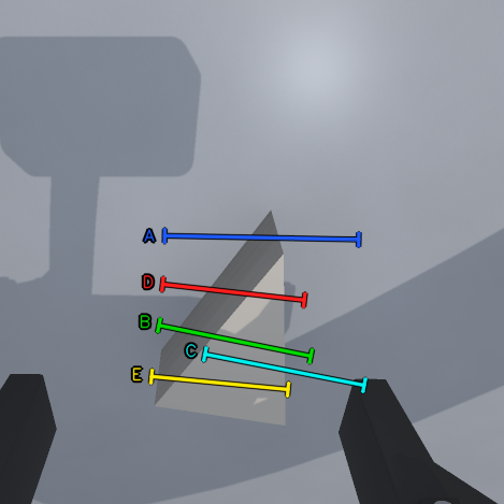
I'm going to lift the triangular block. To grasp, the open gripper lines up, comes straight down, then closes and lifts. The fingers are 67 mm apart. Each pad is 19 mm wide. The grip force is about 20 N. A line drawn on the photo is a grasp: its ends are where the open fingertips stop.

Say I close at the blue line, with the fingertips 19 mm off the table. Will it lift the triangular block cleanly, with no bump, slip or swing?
Yes.
